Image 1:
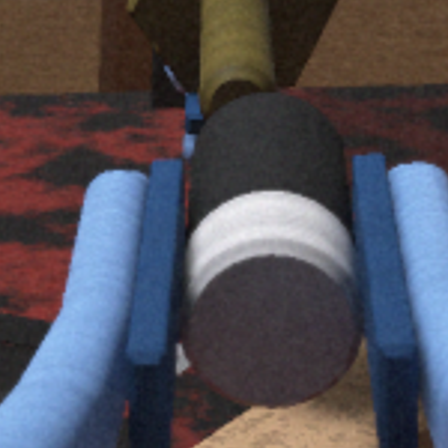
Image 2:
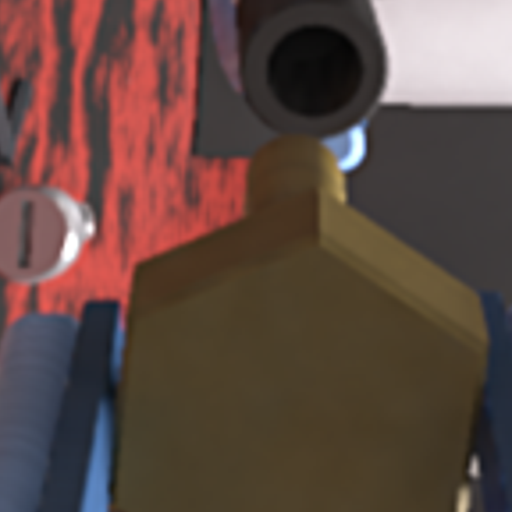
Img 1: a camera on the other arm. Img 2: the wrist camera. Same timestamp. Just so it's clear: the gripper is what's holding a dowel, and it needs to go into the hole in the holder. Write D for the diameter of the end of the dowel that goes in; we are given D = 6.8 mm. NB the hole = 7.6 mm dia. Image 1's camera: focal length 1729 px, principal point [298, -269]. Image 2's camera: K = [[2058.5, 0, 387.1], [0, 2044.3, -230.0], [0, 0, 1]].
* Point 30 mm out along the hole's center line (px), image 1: [265, 22]
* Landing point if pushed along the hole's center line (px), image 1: [236, 191]
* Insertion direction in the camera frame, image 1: [0.03, 0.19, -0.98]
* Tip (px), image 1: [238, 105]
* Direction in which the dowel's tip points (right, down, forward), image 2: [-0.05, -0.18, 0.98]
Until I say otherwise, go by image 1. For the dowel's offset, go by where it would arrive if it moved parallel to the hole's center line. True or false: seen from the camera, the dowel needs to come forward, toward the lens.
True
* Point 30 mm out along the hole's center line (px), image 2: [342, 215]
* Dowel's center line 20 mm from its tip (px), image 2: [295, 298]
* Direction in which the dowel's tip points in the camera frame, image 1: [0.05, 0.15, -0.99]
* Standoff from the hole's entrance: 16.3 mm
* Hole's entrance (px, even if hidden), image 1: [268, 162]
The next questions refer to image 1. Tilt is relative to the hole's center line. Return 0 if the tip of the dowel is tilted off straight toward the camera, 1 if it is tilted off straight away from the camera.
0
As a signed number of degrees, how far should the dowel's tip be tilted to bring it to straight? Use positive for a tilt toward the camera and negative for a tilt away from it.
-3°
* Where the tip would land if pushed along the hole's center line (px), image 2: [283, 100]
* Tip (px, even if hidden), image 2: [293, 174]
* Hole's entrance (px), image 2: [314, 71]
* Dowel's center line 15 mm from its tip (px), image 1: [236, 47]
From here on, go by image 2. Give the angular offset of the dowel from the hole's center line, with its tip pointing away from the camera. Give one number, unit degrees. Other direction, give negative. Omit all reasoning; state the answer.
-1
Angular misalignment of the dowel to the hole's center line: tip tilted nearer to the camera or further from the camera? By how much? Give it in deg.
1° nearer
